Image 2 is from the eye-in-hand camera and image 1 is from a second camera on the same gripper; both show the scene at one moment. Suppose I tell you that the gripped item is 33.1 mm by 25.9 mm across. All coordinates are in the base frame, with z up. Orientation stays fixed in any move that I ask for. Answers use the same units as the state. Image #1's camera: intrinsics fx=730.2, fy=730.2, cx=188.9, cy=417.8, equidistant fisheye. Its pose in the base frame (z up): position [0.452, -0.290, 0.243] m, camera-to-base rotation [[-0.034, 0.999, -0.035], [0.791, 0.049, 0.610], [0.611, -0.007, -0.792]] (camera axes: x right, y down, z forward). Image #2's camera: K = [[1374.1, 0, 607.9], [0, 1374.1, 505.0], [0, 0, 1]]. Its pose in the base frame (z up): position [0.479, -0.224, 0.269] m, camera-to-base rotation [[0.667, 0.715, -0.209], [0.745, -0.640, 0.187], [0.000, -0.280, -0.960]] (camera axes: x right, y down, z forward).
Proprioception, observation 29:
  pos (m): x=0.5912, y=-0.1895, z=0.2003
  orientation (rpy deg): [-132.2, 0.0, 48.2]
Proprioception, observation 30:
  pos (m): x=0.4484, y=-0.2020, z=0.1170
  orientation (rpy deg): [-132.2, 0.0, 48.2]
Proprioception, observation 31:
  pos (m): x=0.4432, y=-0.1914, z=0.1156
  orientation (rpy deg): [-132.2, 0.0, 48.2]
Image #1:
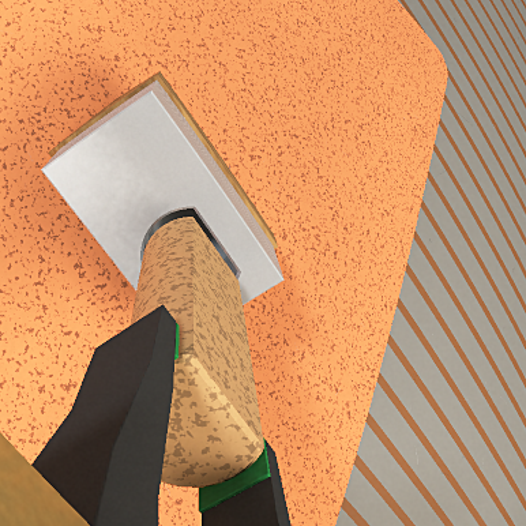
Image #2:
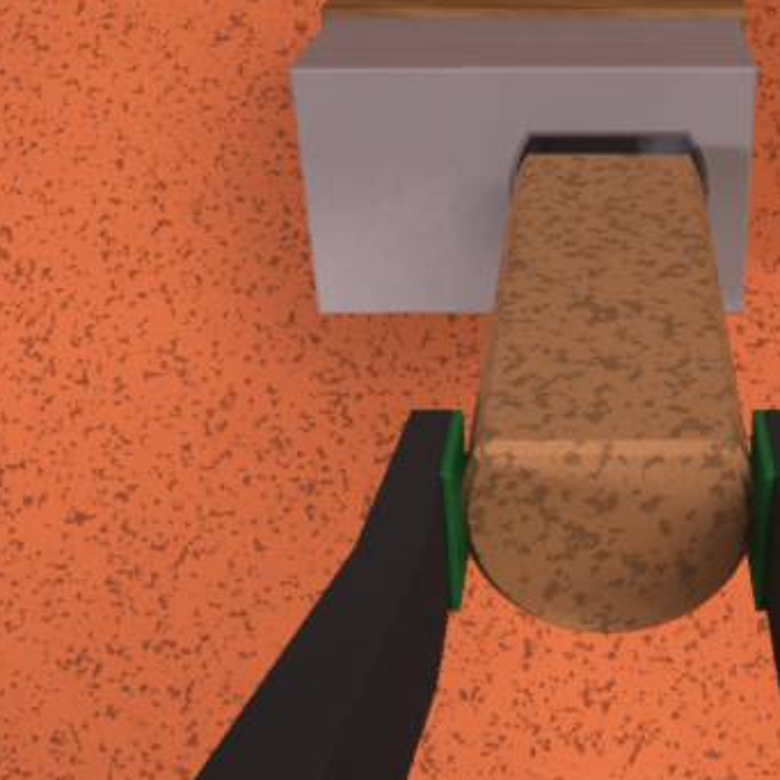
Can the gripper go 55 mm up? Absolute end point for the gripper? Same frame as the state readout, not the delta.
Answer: x=0.4432, y=-0.1914, z=0.1706

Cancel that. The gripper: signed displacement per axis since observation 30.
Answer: x=-0.0052, y=0.0106, z=-0.0014
